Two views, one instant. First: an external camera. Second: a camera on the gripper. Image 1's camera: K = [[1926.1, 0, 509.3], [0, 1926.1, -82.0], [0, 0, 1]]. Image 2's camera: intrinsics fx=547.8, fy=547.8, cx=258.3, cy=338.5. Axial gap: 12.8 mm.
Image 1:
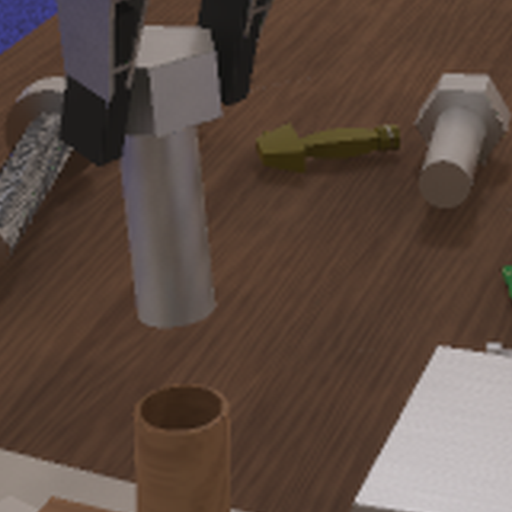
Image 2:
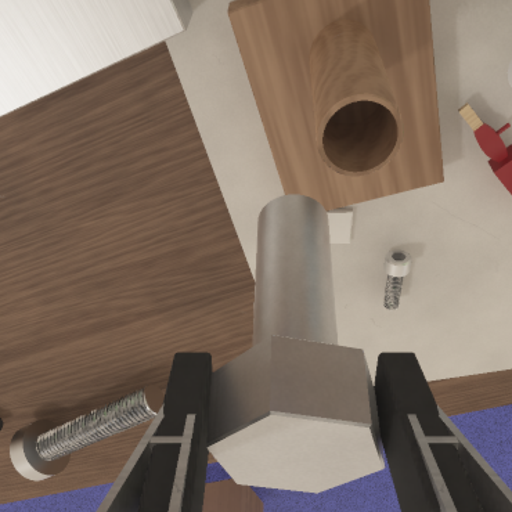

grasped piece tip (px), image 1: [176, 310]
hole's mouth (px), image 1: [181, 407]
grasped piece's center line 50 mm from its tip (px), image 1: [156, 127]
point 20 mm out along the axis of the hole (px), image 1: [180, 336]
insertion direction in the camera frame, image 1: [-0.03, 0.95, 0.30]
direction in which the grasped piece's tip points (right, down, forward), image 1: [0.06, 0.97, 0.24]
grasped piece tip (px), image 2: [293, 223]
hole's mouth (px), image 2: [359, 137]
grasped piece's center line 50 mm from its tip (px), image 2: [295, 370]
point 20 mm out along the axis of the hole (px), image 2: [367, 175]
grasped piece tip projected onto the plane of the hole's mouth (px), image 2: [292, 198]
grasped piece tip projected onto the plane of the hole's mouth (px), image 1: [177, 354]

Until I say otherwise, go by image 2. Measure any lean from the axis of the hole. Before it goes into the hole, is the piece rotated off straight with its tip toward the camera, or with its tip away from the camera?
It's rotated with its tip toward the camera.

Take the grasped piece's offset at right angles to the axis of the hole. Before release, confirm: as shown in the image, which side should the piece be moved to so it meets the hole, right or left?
Right

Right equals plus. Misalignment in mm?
-20.6 mm

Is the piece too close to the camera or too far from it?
Too far

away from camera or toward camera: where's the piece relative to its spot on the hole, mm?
away from camera, 15.5 mm

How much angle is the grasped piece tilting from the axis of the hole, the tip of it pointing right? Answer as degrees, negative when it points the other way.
1
